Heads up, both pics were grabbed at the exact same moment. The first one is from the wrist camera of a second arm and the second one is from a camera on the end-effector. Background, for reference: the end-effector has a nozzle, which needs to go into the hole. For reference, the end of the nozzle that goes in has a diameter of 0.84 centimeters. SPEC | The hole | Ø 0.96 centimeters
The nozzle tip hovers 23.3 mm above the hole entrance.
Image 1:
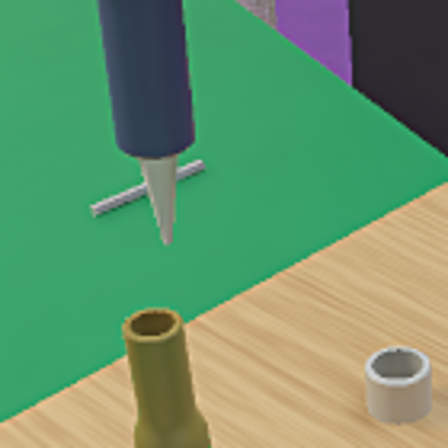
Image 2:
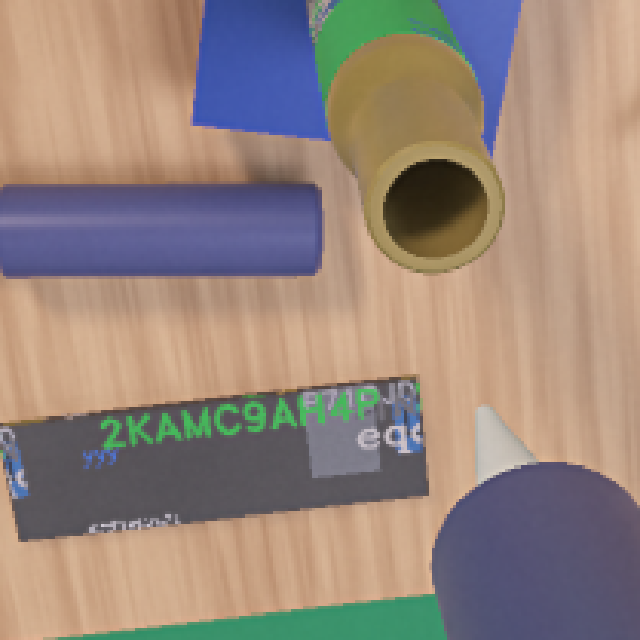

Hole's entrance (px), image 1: (152, 323)
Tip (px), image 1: (168, 242)
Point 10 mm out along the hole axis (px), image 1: (145, 283)
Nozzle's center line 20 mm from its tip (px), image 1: (157, 150)
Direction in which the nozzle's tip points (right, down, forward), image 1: [0.00, 0.79, 0.61]
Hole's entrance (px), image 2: (435, 209)
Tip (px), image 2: (484, 414)
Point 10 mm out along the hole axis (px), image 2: (448, 248)
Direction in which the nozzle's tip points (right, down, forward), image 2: [-0.04, -0.41, 0.91]
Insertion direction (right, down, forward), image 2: [0.00, -0.41, 0.91]
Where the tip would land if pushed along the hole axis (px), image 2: (450, 303)
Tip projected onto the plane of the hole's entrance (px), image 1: (183, 339)

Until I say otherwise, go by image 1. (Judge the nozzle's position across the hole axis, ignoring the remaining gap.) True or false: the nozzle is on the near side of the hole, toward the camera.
True

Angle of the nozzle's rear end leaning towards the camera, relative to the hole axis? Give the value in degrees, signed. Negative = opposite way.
-1

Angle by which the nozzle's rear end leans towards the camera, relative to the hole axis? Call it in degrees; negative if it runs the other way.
-1

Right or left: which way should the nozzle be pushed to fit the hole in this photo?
It should be pushed to the left.
